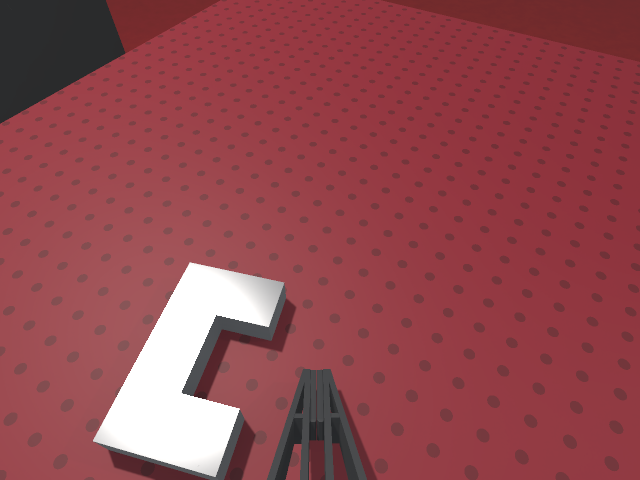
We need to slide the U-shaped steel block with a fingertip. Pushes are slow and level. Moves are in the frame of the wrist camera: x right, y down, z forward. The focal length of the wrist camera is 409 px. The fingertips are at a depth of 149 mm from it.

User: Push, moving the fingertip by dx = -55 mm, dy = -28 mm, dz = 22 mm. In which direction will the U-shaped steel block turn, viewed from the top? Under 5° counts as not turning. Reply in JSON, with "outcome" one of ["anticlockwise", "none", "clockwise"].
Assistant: {"outcome": "anticlockwise"}

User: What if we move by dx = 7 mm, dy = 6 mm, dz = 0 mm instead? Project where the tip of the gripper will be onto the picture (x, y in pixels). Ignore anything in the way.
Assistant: (335, 394)
